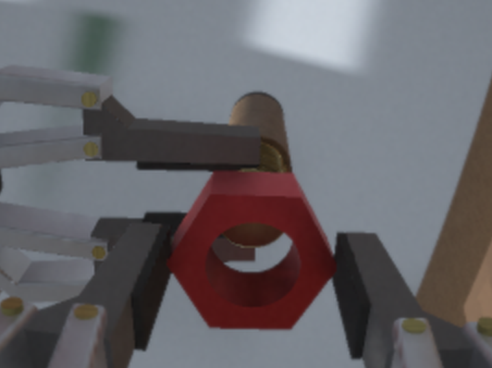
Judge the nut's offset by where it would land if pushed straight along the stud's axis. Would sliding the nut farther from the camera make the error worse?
Yes
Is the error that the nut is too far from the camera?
Yes
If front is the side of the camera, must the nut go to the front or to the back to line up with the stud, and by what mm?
To the front, 5.0 mm.
